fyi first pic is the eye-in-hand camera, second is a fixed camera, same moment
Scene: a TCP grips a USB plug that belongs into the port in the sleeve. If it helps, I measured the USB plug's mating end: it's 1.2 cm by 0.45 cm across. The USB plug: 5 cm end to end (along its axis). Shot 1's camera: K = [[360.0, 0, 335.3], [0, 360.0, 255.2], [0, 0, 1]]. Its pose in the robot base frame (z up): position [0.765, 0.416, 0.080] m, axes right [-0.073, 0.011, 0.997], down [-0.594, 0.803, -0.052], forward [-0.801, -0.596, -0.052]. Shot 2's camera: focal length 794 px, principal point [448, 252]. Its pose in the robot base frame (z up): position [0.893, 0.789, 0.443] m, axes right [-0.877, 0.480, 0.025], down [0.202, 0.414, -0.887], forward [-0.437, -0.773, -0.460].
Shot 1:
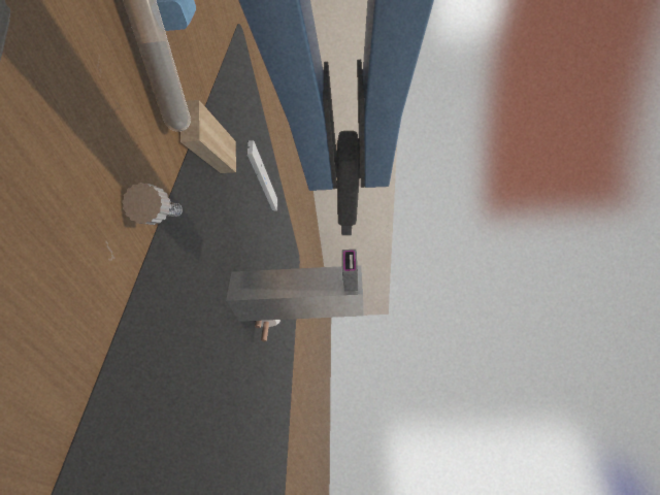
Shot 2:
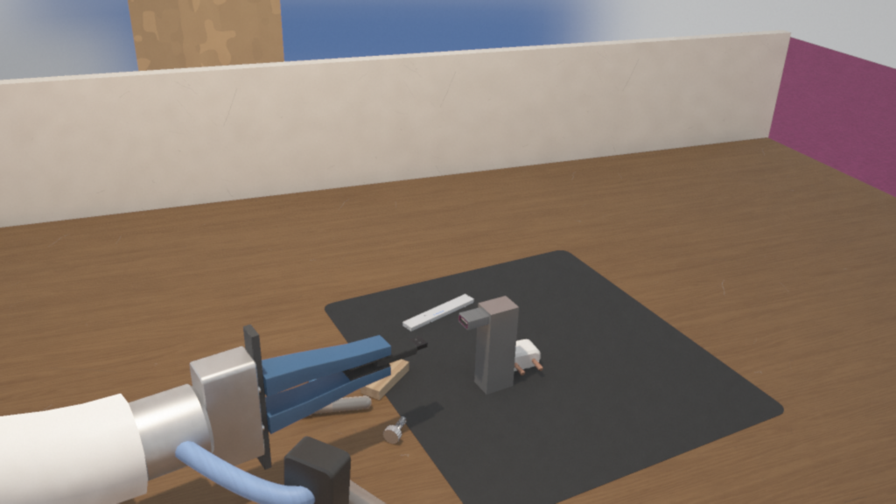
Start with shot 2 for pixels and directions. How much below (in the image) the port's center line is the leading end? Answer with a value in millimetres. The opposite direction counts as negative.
6.9

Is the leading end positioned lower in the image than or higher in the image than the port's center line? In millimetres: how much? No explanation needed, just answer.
Lower, 6.9 mm

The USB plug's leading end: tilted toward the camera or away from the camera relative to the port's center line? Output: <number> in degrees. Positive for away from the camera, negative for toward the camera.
10

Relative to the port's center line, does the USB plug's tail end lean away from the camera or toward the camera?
Toward

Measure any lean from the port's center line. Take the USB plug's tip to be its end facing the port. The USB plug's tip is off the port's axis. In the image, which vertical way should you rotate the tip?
Down

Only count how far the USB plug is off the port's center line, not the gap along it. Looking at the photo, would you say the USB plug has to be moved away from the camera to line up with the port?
Yes

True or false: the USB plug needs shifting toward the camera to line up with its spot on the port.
False
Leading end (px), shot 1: [346, 224]
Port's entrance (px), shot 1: [349, 260]
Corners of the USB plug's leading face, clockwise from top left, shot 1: [341, 213], [350, 213], [351, 235], [341, 235]
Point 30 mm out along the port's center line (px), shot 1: [346, 226]
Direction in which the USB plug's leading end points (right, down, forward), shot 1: [0.01, 0.45, 0.89]
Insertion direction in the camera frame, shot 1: [0.07, 0.59, 0.80]
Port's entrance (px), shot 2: [463, 321]
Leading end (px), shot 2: [423, 341]
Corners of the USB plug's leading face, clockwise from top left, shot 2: [419, 335], [427, 342], [427, 347], [418, 340]
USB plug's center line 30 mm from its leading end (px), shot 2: [393, 352]
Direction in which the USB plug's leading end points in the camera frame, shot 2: [0.78, -0.22, 0.58]
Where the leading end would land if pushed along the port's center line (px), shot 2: [470, 328]
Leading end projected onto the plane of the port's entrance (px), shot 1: [350, 277]

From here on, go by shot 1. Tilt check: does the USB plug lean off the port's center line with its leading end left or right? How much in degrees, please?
Left, 3°
